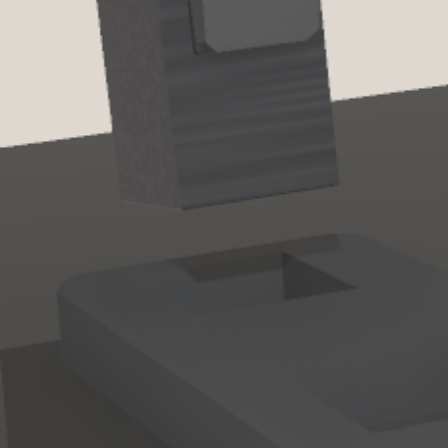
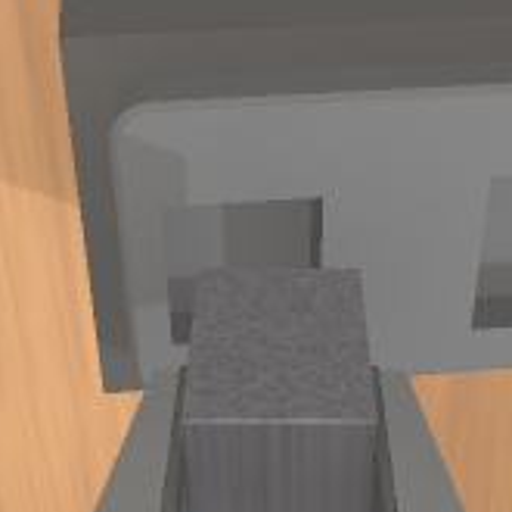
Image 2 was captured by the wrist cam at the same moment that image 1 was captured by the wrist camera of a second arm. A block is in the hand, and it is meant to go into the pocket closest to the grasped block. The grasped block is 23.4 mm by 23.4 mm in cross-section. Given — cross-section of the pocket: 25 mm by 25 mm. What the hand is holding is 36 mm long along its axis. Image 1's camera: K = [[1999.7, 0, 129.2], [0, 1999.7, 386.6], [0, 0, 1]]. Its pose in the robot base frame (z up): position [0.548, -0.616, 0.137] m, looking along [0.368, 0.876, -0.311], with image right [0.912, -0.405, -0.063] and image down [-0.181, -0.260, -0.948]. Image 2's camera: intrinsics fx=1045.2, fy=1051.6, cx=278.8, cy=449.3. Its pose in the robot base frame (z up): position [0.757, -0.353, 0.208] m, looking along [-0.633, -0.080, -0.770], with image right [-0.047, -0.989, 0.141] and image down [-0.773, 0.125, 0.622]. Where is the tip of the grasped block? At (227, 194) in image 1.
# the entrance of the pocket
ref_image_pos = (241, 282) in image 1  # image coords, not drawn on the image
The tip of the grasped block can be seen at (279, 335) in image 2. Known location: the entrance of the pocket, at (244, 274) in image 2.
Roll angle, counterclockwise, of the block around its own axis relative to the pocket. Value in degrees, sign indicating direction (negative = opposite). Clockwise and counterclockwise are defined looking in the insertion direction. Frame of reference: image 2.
0
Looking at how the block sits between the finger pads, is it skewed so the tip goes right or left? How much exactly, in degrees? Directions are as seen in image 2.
0 deg
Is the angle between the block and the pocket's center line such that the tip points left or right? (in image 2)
right
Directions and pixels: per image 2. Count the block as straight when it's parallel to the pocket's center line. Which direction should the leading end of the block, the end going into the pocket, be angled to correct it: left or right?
left
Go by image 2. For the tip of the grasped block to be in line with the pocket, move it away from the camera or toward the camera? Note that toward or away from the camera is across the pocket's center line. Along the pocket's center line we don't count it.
toward
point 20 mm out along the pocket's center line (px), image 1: (234, 145)
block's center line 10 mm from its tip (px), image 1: (219, 123)
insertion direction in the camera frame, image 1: [0.06, 0.95, 0.31]
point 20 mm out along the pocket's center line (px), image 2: (260, 342)
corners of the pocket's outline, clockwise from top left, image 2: (161, 207), (323, 197), (319, 334), (172, 345)
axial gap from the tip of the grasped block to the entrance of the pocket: 14.1 mm
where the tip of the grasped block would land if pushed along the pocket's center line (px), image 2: (267, 288)
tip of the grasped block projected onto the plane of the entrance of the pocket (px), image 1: (232, 290)
